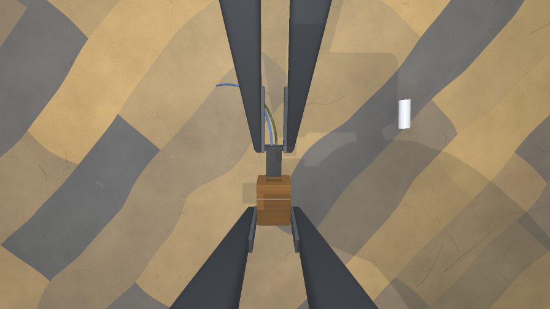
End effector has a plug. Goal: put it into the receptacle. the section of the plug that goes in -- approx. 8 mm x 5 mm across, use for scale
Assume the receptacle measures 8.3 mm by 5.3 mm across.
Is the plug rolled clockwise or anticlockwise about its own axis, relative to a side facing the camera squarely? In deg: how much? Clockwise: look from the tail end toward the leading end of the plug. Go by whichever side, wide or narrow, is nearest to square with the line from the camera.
Hard to tell from this view: probably between 20° clockwise and 11° anticlockwise. I'd look again from closer, or from another side.

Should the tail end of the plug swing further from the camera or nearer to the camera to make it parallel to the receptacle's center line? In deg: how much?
0°

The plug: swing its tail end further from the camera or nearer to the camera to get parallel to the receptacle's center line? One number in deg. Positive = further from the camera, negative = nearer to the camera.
0

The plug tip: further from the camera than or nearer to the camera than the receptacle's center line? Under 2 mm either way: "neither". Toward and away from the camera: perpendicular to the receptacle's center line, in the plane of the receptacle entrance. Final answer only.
neither

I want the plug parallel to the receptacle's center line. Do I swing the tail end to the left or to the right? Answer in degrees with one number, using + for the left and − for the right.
0

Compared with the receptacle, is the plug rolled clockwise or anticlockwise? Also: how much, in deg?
Hard to tell from this view: somewhere between 11° clockwise and 21° anticlockwise. A closer look or another angle would help.

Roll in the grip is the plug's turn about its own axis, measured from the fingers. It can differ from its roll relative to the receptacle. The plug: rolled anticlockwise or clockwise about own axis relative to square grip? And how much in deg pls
Hard to tell from this view: somewhere between 5° clockwise and 27° anticlockwise. A closer look or another angle would help.
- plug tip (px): (273, 175)
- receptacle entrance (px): (273, 179)
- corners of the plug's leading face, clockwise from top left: (266, 173), (281, 173), (281, 177), (266, 177)
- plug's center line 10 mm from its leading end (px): (273, 157)
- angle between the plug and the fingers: 0°
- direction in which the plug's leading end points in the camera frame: [-0.01, 0.96, 0.27]
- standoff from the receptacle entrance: 0.003 m
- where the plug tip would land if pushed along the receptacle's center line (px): (273, 179)
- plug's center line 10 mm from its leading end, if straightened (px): (273, 157)
